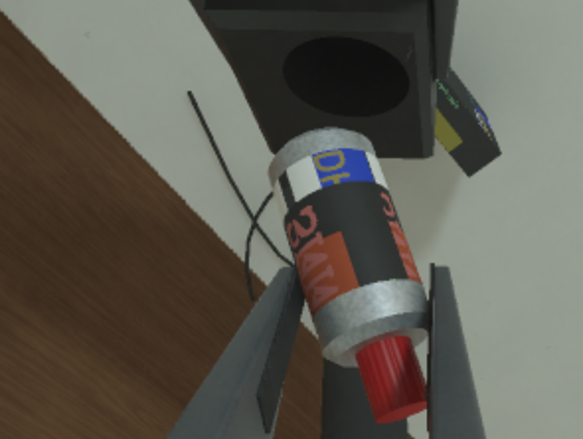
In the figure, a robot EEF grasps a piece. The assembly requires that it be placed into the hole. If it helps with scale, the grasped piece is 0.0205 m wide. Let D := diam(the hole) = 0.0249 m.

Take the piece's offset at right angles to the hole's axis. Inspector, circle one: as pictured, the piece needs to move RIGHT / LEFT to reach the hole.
Right
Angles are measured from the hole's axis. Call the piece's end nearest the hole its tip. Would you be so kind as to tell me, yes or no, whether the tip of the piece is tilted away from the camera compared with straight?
Yes
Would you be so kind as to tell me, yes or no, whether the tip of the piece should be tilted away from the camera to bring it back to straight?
No
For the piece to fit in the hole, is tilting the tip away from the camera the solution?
No
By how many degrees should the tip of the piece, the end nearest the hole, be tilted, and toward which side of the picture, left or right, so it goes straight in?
21° to the right
